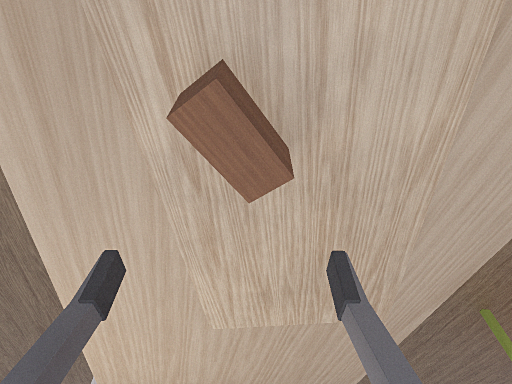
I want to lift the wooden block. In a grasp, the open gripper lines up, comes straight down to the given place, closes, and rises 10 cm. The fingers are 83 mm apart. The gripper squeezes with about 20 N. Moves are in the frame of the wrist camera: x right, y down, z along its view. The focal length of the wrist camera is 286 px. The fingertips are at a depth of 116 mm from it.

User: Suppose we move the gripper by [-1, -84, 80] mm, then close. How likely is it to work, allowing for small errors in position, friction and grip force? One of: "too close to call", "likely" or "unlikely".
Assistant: too close to call

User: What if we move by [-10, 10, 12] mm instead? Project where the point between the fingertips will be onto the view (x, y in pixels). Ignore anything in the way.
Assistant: [206, 275]

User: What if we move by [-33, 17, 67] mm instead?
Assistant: [185, 261]

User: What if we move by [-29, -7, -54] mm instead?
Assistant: [65, 290]

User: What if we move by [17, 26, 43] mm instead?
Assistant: [264, 289]
